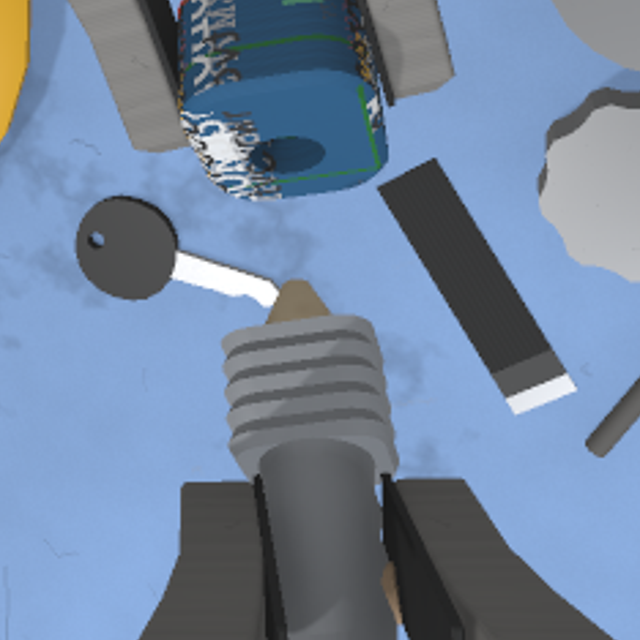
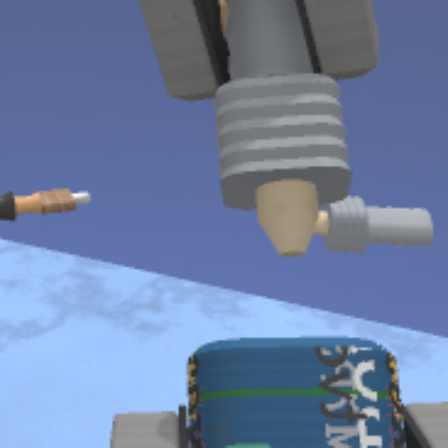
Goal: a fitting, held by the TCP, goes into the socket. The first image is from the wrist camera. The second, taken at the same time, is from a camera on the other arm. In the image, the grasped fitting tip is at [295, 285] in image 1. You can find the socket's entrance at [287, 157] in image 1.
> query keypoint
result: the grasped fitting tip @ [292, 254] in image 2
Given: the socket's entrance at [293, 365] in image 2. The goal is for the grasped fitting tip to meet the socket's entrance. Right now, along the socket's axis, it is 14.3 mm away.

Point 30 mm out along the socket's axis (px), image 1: [309, 407]
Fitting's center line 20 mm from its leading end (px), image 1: [315, 458]
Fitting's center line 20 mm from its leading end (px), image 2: [276, 105]
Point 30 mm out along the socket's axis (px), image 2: [276, 124]
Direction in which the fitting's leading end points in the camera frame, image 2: [0.02, 0.89, -0.46]
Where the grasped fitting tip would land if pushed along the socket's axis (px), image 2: [301, 373]
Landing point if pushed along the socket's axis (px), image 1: [286, 176]

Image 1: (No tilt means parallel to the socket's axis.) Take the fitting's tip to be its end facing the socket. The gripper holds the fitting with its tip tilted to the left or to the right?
The tip is tilted to the left.

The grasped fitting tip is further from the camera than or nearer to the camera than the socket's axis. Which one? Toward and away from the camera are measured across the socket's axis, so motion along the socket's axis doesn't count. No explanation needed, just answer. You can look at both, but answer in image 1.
Further

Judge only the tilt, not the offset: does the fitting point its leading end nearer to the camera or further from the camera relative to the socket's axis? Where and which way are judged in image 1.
Further

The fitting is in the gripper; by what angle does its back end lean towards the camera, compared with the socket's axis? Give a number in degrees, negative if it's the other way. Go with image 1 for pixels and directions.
3

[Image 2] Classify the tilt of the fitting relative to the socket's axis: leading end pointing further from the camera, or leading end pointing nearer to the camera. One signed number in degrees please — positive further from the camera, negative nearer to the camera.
3
